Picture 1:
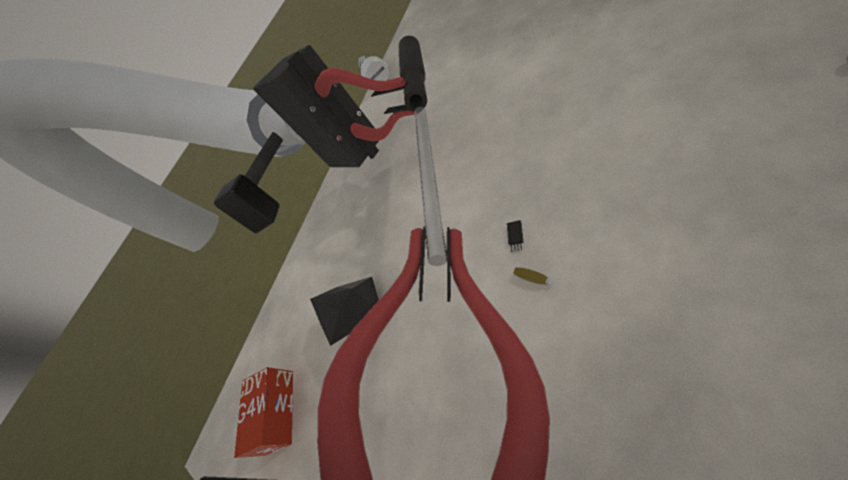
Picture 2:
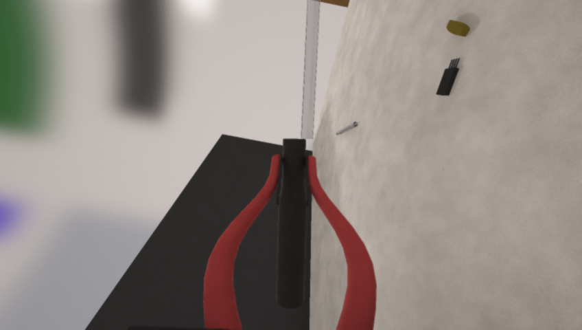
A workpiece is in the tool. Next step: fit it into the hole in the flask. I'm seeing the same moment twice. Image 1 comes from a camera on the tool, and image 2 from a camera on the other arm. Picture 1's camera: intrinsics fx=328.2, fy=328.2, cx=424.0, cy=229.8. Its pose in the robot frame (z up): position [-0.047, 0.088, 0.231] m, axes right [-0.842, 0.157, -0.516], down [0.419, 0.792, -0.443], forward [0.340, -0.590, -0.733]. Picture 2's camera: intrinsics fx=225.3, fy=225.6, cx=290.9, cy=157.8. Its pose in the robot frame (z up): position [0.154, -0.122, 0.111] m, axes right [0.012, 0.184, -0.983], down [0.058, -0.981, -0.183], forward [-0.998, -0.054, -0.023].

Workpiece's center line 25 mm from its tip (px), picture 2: (308, 101)
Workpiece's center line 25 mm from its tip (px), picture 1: (422, 131)
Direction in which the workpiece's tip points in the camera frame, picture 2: [-0.04, 1.00, 0.08]

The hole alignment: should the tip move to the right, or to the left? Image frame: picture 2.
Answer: Left

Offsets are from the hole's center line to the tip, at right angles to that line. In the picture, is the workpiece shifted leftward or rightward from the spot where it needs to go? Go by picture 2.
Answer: It's shifted rightward.

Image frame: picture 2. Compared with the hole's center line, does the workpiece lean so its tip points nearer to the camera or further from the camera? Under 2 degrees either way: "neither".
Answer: neither
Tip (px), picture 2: (306, 138)
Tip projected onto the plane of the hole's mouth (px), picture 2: (306, 139)
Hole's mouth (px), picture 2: (294, 138)
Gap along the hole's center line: 0 mm

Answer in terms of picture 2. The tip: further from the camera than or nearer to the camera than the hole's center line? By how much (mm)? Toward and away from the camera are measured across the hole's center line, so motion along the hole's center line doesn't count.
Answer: Nearer, 1 mm
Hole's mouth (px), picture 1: (415, 101)
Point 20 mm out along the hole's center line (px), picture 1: (417, 114)
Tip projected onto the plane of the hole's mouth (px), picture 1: (420, 112)
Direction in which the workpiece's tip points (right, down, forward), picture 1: [-0.07, -0.73, 0.68]
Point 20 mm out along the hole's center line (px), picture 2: (295, 109)
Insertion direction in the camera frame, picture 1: [-0.07, -0.71, 0.70]
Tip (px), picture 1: (420, 112)
